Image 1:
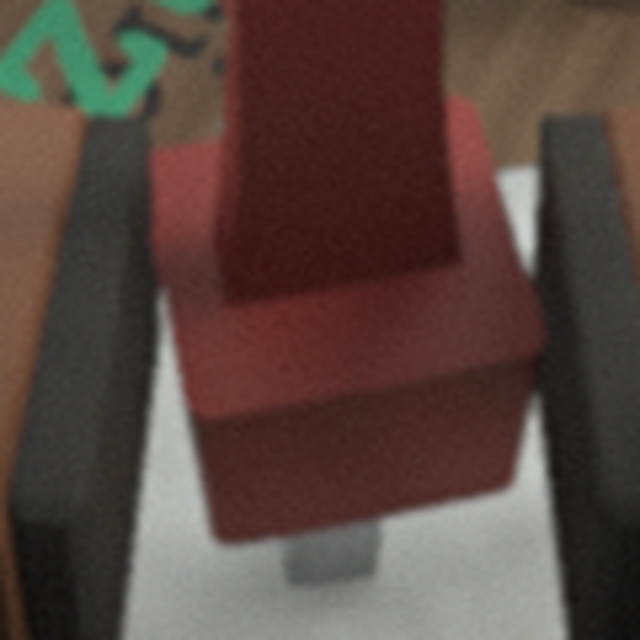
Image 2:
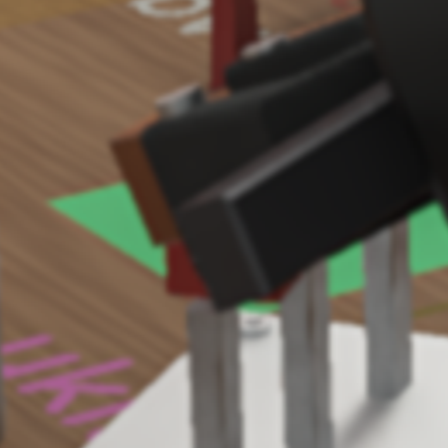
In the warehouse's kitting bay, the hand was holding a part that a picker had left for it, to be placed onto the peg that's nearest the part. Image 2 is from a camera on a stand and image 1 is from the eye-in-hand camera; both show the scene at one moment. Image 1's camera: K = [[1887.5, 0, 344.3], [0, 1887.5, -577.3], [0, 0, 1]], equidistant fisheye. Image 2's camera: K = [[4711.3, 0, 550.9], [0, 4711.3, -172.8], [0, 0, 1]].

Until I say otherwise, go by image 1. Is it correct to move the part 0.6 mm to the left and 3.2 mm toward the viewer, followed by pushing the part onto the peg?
No. That move goes the wrong way. Turn the part 4° clockwise, as seen from its upper end. Move the part 0.6 mm to the left and 3.2 mm away from the viewer. Then slide it straight on.
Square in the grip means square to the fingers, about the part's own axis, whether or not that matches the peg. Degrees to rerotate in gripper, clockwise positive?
+12°
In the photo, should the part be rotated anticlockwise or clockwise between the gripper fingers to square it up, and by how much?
It should be rotated 12° clockwise between the fingers.
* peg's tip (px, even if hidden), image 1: (325, 369)
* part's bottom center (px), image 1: (339, 406)
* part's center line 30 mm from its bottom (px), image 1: (334, 42)
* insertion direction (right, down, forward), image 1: [0.00, 0.79, 0.61]
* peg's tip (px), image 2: (212, 302)
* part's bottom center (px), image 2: (243, 276)
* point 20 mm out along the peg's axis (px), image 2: (205, 111)
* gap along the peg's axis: 3.1 mm
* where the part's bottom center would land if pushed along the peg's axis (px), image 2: (244, 305)
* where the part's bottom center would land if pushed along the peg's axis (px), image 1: (339, 431)
